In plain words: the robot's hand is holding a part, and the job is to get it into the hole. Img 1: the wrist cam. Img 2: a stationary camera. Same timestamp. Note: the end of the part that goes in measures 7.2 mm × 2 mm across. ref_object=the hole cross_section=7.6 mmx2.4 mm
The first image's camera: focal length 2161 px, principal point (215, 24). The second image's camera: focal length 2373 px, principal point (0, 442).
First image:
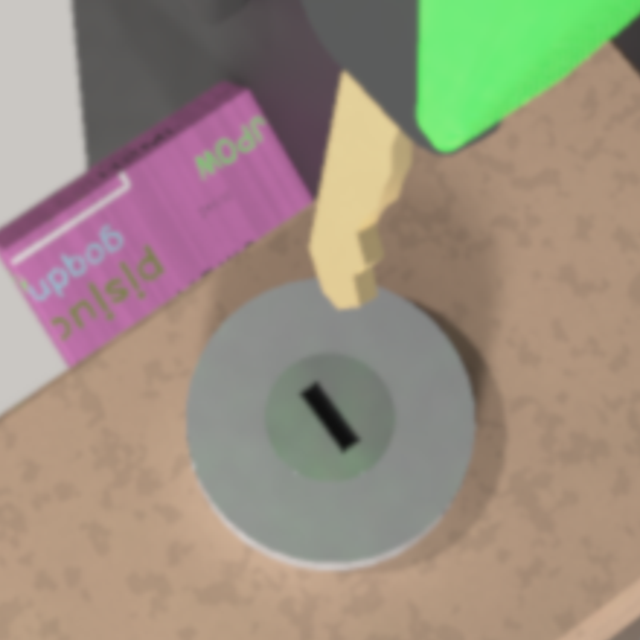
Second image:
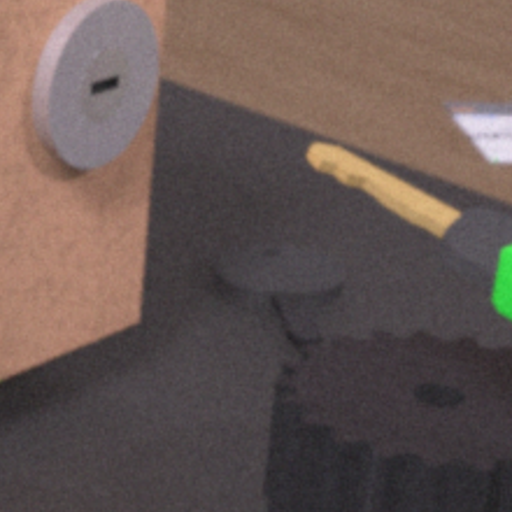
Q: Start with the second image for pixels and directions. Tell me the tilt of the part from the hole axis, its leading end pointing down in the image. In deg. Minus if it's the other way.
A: -10.9
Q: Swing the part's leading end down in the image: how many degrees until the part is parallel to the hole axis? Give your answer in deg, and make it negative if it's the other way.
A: 10.9
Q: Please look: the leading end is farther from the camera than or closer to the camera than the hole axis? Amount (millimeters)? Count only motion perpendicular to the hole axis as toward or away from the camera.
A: 0.2 mm closer
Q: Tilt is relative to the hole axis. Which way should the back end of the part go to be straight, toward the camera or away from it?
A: Toward the camera, by 18.0°.
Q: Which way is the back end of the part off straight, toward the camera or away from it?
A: Away from the camera, by 18.0°.
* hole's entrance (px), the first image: (329, 416)
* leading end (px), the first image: (340, 295)
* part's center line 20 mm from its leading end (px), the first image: (373, 138)
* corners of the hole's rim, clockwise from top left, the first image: (298, 393), (317, 380), (361, 440), (342, 454)
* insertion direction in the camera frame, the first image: [0.03, 0.41, 0.91]
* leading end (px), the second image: (311, 149)
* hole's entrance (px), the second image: (104, 85)
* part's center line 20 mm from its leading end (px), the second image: (420, 209)
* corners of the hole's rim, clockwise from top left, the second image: (91, 82), (119, 74), (118, 87), (90, 96)
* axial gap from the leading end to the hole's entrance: 42.8 mm
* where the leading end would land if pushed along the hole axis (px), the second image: (104, 85)
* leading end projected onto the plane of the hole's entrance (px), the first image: (330, 418)
